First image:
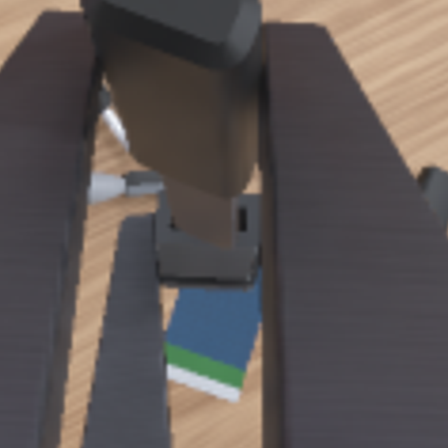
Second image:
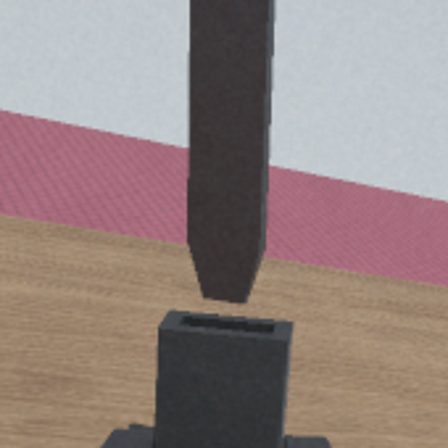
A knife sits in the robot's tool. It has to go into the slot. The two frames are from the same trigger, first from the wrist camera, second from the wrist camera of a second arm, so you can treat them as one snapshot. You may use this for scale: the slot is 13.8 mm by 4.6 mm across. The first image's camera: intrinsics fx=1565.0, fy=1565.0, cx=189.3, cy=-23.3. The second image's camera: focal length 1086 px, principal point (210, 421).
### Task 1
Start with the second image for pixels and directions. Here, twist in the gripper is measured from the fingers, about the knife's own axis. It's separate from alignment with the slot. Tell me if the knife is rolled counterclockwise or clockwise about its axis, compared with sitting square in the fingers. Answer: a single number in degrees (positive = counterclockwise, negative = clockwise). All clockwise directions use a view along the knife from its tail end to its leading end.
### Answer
-20
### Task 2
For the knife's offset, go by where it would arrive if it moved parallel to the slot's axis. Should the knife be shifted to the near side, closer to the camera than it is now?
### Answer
No
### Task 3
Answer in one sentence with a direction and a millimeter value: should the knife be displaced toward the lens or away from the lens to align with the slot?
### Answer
It should be displaced 4.6 mm away from the lens.
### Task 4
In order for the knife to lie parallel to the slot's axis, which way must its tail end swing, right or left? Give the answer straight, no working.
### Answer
right
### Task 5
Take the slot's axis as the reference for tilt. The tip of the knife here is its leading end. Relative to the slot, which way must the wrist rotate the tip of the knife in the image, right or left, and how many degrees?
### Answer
Left, 2 degrees
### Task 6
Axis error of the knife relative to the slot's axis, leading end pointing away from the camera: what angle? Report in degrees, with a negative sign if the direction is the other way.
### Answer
0
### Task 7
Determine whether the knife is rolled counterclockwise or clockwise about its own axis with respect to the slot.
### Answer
clockwise
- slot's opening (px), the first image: (208, 217)
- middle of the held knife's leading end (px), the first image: (207, 239)
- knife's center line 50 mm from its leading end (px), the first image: (199, 186)
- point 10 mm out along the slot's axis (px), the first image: (209, 208)
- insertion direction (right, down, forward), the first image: [0.00, 0.32, 0.95]
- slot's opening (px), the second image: (227, 324)
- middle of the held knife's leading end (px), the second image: (224, 300)
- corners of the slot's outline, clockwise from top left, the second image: (183, 315), (275, 324), (272, 334), (177, 324)
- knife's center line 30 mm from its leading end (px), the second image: (230, 77)
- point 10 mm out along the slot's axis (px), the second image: (231, 257)
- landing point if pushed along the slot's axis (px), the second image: (222, 334)
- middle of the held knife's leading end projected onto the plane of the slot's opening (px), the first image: (207, 243)
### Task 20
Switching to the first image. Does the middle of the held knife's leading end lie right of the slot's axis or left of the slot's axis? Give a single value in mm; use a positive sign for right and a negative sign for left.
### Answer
-0.3
